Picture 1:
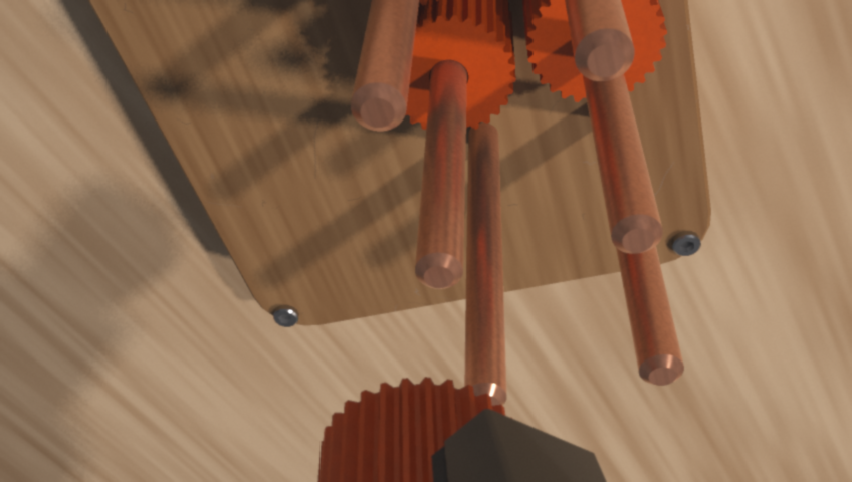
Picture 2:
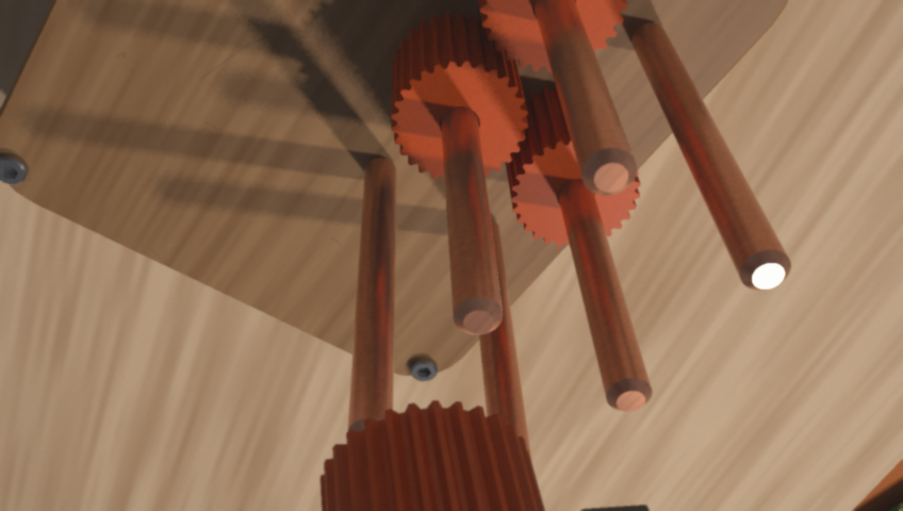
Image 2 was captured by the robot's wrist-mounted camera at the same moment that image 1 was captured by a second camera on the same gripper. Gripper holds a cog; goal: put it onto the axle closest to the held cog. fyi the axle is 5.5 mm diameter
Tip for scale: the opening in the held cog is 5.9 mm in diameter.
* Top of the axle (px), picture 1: [438, 277]
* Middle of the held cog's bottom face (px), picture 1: [420, 449]
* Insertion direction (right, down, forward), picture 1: [0.04, -0.64, 0.77]
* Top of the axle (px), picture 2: [478, 322]
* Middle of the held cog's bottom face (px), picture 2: [426, 475]
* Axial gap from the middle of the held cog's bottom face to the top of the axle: 18 mm
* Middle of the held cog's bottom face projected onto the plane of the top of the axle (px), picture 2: [423, 347]
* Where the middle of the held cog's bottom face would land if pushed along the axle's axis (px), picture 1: [428, 320]
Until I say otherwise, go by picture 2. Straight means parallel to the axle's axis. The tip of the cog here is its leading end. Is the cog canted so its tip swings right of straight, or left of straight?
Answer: Left
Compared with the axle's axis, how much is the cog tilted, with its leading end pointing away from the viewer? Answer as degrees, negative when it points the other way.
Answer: -1
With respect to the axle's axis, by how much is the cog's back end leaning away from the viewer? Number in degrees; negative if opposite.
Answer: 1
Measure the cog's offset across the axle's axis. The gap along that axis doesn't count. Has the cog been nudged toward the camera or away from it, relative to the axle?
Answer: Away from it
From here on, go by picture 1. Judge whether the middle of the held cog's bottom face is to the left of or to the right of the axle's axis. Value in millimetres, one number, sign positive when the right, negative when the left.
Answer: -1
